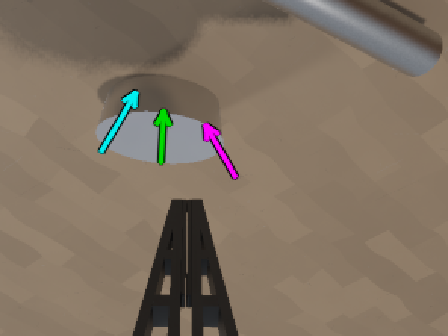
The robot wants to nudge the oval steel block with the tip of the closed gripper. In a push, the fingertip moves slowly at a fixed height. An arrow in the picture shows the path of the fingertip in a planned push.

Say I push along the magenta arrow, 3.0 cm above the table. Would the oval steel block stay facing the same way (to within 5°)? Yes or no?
No
